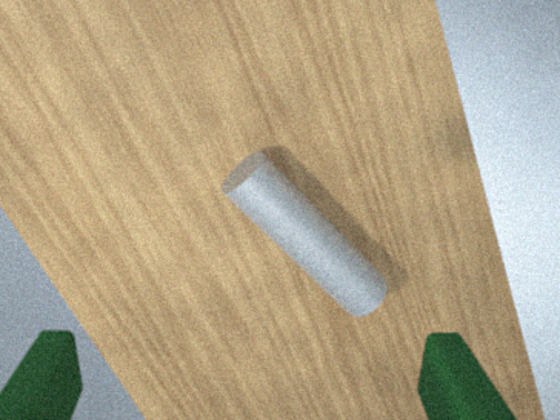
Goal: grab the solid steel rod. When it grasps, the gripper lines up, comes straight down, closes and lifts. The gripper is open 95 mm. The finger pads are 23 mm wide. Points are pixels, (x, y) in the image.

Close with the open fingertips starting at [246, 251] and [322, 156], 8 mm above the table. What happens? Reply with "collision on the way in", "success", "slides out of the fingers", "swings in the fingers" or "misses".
swings in the fingers
